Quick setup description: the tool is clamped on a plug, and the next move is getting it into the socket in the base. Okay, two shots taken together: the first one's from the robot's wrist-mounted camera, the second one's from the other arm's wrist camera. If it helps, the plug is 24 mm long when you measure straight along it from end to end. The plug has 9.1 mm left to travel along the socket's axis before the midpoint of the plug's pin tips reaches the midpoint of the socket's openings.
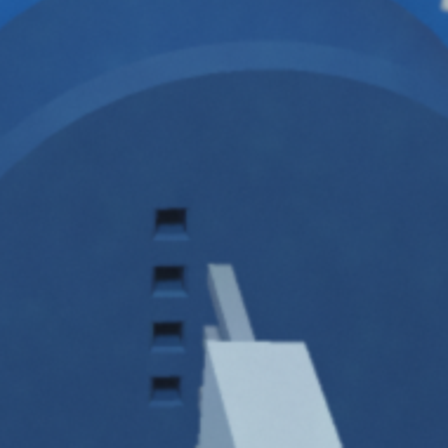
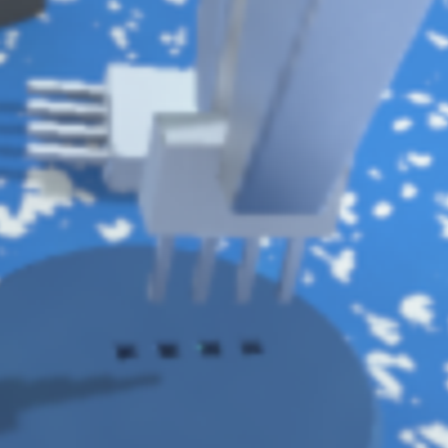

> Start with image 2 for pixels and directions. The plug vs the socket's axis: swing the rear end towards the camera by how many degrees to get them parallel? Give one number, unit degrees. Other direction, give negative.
2
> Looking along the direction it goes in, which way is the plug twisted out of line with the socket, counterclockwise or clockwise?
It's twisted 2° clockwise out of line.
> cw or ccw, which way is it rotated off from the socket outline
cw
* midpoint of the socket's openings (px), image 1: (169, 309)
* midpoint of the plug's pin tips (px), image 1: (212, 365)
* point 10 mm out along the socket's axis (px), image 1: (195, 398)
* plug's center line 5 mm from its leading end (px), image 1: (225, 413)
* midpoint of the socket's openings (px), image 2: (188, 348)
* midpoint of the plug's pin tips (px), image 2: (219, 298)
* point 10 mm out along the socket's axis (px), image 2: (201, 285)
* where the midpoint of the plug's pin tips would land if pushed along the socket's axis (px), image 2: (207, 355)
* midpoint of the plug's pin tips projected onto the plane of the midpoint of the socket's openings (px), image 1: (186, 286)
